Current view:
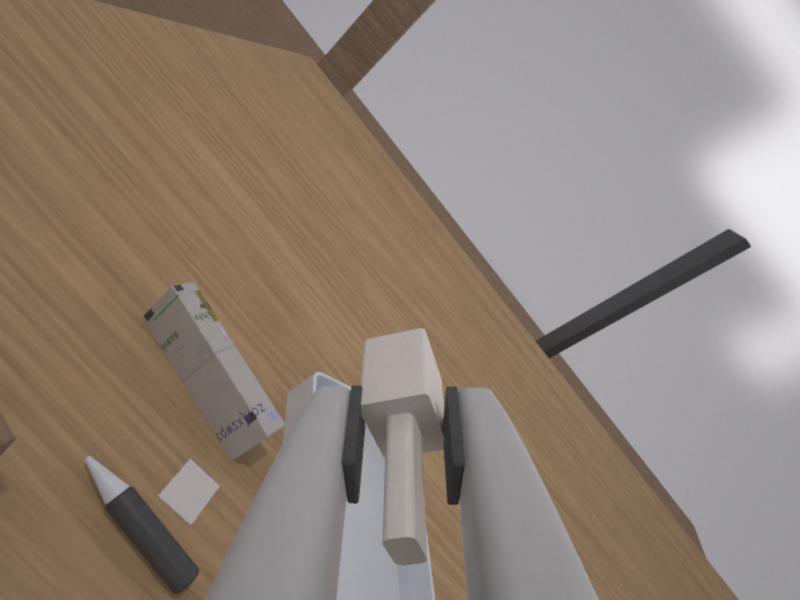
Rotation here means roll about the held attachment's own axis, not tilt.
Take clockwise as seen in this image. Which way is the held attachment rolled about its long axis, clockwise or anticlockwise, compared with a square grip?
anticlockwise

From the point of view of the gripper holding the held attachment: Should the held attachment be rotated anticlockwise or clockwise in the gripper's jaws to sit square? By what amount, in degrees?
clockwise, 16°

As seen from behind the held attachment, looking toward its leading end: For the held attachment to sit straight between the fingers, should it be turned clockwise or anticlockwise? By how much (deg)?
clockwise, 16°

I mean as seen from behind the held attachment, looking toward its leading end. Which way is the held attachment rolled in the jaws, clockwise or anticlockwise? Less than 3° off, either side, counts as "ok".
anticlockwise
